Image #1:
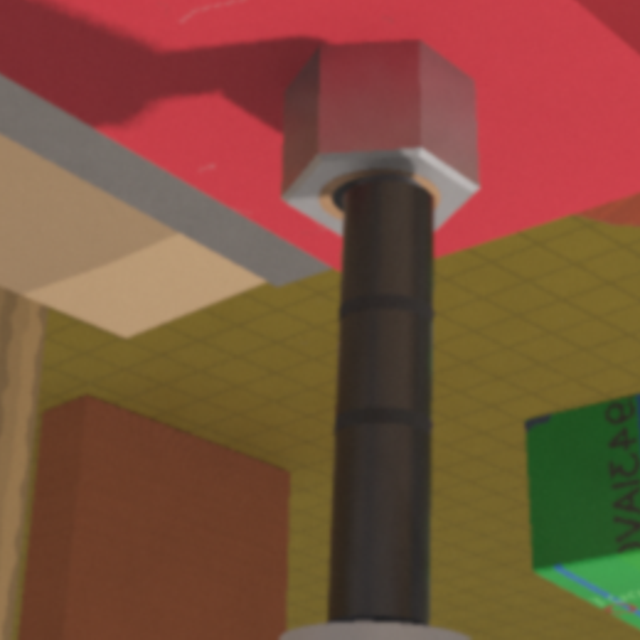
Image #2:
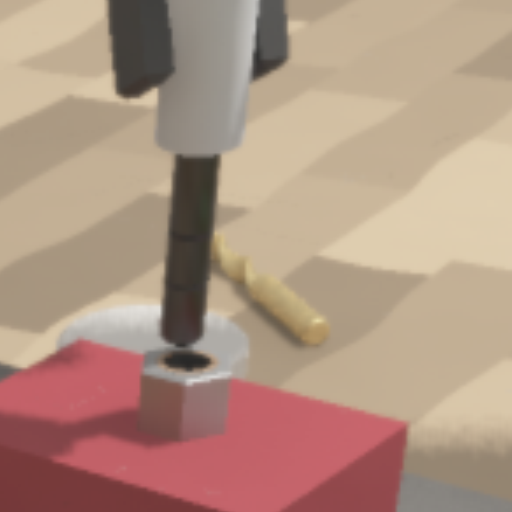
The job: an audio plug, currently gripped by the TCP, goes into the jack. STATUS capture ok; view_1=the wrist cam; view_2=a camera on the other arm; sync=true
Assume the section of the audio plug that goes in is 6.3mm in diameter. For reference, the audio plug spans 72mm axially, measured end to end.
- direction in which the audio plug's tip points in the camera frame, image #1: [0.03, -0.84, 0.54]
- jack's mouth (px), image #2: x=187, y=361
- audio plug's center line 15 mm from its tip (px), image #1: x=384, y=399
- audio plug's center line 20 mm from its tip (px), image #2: x=192, y=208
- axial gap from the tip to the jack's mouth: 1.5 mm
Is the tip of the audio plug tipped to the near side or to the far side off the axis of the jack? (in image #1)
near side
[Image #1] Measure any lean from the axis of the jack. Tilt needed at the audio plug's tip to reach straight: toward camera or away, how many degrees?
Away, 4°
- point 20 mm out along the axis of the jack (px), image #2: x=199, y=225
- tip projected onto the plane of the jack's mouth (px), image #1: x=389, y=167
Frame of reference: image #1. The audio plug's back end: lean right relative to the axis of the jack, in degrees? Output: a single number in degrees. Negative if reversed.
-2
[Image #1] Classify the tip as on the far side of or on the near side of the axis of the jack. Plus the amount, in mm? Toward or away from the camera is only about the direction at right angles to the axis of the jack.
4.5 mm to the near side
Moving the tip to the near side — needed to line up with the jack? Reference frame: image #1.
no
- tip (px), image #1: x=389, y=186
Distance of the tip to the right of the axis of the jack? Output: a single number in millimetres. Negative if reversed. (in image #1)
0.7
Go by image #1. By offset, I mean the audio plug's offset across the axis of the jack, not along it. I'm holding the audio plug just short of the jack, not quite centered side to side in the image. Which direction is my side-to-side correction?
Leftward.
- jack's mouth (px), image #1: x=379, y=198
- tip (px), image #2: x=181, y=339
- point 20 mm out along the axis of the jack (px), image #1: x=380, y=471
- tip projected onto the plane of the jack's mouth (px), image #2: x=180, y=349
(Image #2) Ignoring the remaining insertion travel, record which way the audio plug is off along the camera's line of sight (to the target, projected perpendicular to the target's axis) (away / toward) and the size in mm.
Away, 4.5 mm
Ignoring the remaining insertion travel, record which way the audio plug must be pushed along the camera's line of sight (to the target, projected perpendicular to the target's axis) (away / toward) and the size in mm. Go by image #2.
Toward, 4.5 mm
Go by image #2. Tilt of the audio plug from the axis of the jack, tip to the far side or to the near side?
far side
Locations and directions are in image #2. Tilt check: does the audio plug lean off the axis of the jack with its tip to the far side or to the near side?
far side
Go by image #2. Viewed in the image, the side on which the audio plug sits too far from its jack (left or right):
Left
